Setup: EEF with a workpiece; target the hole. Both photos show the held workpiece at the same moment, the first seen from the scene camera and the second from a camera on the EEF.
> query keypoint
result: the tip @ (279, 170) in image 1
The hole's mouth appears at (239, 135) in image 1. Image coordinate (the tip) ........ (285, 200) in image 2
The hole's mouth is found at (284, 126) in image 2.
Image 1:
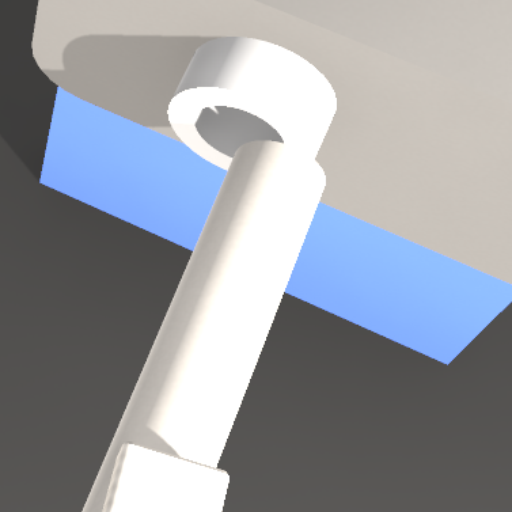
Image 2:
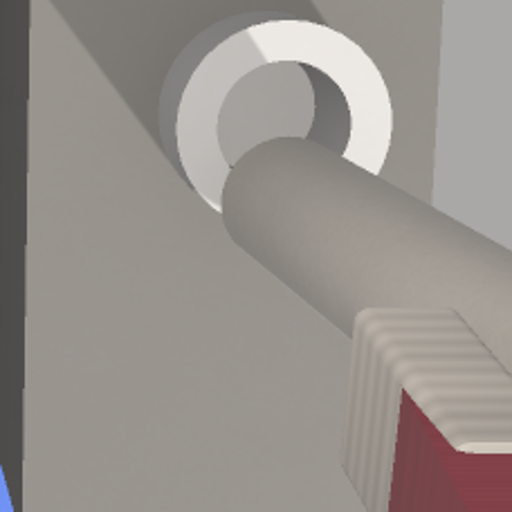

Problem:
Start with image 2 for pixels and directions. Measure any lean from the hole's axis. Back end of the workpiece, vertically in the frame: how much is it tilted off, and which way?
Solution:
2°, down
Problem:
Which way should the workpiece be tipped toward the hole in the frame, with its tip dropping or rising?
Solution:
dropping
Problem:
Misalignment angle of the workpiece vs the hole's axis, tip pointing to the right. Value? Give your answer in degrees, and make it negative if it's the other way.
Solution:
-4
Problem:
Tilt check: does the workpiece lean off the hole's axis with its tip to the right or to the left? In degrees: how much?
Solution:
4 deg left
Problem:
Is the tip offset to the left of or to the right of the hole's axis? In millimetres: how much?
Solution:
0.2 mm left
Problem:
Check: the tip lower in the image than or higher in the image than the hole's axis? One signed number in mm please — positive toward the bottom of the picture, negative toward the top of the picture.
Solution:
7.7
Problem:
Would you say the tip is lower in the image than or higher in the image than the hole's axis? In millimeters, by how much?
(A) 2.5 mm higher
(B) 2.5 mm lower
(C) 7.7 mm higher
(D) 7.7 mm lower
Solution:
D
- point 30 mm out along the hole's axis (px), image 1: (164, 294)
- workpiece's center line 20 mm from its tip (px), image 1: (236, 274)
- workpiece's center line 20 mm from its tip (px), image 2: (356, 249)
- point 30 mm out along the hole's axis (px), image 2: (372, 181)
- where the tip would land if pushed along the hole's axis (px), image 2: (278, 195)
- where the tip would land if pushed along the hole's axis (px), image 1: (285, 156)
